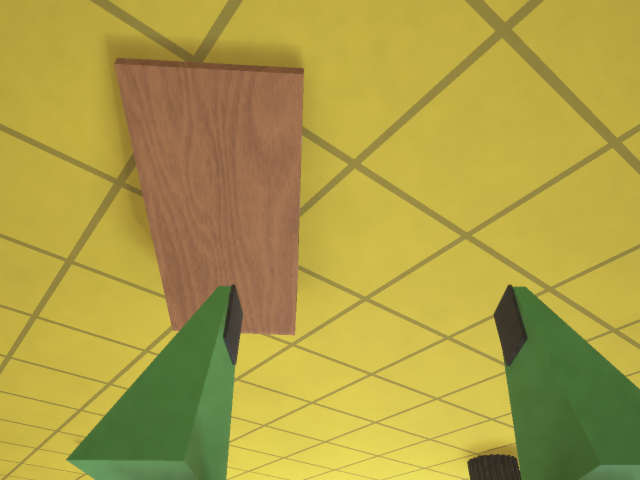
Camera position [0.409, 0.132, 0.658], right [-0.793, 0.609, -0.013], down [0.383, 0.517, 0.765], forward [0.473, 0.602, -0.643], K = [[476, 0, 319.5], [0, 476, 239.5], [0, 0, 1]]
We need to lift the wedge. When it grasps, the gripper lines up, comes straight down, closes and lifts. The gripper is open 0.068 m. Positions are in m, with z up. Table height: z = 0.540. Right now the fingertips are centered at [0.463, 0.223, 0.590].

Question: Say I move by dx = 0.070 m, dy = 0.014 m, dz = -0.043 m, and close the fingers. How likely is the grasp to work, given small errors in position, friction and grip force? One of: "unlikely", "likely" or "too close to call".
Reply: likely

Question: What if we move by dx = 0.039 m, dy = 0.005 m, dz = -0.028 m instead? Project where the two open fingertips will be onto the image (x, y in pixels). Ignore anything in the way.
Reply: [177, 274] and [375, 274]
